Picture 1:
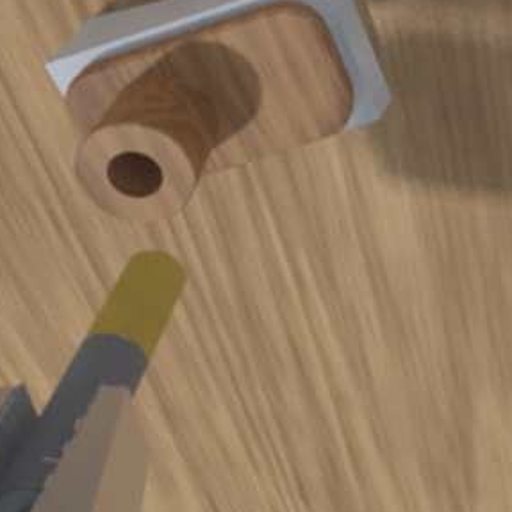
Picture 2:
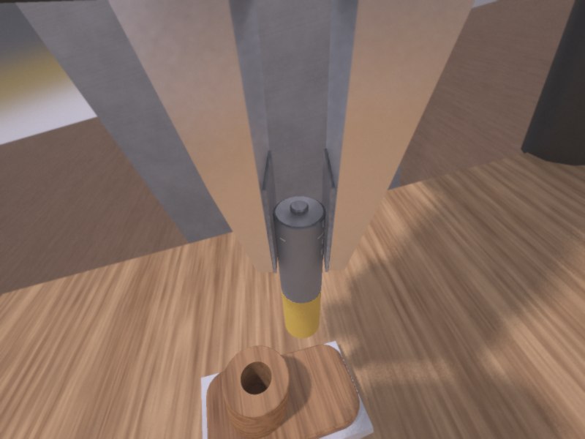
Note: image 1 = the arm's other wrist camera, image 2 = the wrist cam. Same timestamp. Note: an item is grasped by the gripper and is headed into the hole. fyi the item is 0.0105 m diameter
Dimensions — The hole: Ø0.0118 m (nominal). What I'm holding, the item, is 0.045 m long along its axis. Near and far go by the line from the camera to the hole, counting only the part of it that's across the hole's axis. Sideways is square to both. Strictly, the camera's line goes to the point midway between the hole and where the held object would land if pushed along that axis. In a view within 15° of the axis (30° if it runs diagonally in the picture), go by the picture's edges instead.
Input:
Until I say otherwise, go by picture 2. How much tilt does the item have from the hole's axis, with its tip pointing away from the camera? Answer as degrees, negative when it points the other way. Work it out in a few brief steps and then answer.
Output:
If it were straight, the item would be seen about 33° from end-on
It's seen about 28° from end-on
Its back end leans 33 - 28 = 5° toward the camera, so its tip points away from the camera
=> 5
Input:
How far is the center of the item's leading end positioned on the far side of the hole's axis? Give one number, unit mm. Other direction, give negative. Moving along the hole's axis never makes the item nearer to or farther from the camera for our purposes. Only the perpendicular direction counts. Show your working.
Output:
Picture 2: tip at (302, 322), hole at (256, 377)
Picture 1: tip at (157, 271), hole at (135, 175)
Let g be the gap along the axis, d the offset away from picture 2's camera, and s the offset to the right in picture 2
s ≈ 14.9 mm
In picture 2 it looks 12.6 mm out along the axis: 0.39 g + 0.91 d - 0.15 s = 12.6
In picture 1 it looks 13.1 mm out along the axis: 0.59 g - 0.65 d - 0.48 s = 13.1
Solving: g = 35.5 mm, d = 1.1 mm
=> 1.1
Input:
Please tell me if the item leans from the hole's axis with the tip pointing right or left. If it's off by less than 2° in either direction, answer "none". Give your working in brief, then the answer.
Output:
Tip at (302, 322)
30 mm back along its center line: (300, 257)
If it were straight, that would be at (311, 250)
The difference has a component of 11.6 px left
At about 4.22 px/mm, that's 11.6 / 4.22 = 2.7 mm
Its back end leans asin(2.7 / 30) = 5° that way, so its tip points right
=> Right
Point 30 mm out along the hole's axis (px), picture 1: (84, 261)
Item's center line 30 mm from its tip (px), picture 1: (82, 418)
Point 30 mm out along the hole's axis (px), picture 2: (253, 334)
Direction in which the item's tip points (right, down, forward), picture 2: [0.02, 0.75, 0.66]
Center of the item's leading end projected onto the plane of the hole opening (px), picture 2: (295, 374)
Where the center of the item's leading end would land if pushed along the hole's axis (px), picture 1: (204, 166)
